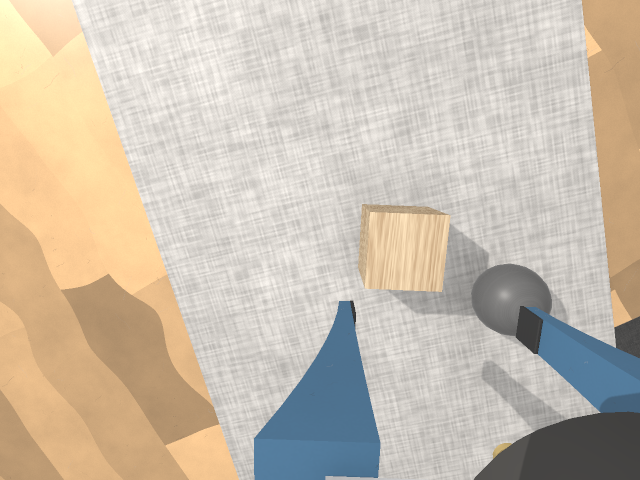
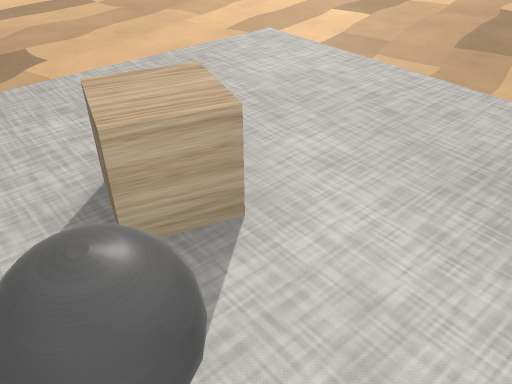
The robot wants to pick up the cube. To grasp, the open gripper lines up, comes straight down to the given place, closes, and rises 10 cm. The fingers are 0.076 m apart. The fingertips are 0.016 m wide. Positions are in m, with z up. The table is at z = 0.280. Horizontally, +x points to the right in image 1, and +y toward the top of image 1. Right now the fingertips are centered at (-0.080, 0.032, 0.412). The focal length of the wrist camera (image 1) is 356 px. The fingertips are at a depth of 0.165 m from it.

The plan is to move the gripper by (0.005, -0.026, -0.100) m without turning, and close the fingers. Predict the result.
The fingers miss it, and close on air.

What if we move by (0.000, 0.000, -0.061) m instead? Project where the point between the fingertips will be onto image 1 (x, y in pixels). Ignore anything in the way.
(405, 278)

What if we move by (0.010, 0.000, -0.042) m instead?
(430, 288)
